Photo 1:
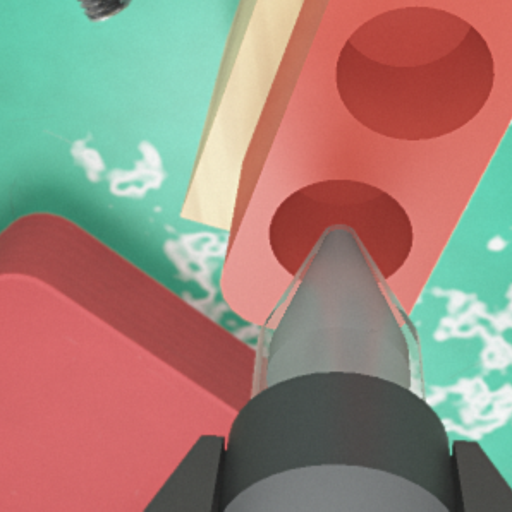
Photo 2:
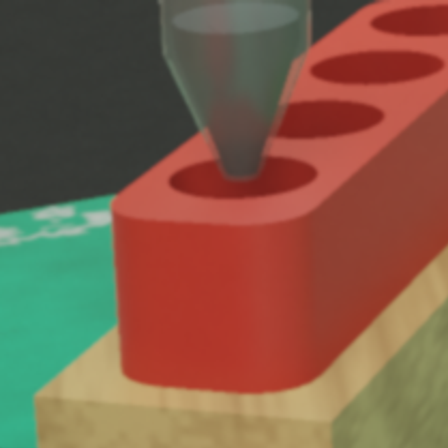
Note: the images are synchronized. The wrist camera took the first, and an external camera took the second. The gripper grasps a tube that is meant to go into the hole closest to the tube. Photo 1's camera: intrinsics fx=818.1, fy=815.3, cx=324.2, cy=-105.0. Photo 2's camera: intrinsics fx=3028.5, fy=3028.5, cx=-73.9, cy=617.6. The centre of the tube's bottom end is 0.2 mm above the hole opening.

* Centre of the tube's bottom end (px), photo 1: [339, 237]
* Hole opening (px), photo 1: [340, 237]
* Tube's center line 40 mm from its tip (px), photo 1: [338, 440]
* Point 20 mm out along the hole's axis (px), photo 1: [339, 324]
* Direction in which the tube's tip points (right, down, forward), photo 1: [0.02, -0.37, 0.93]
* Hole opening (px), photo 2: [242, 176]
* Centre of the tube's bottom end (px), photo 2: [241, 176]
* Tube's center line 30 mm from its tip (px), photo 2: [235, 18]
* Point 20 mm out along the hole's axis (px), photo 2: [238, 72]
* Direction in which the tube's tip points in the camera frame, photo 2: [0.08, 0.91, 0.41]
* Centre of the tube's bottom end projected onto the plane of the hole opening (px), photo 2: [241, 177]
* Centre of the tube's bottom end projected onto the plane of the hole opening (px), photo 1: [339, 237]
